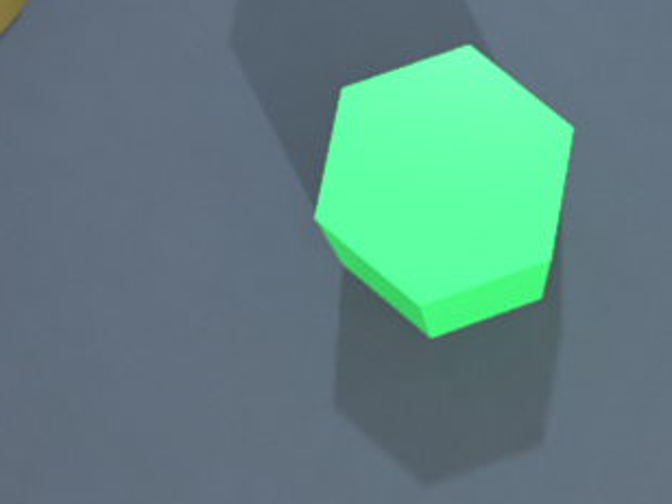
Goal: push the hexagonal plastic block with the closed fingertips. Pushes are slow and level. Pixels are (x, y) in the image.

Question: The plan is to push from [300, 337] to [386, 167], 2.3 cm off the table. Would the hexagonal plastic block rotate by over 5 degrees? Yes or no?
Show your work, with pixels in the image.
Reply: In the image, it goes mostly up.
The center of mass is at [448, 201].
The push's line passes left of the center of mass.
Pushing up, left of the center of mass, turns it clockwise.
Answer: Yes
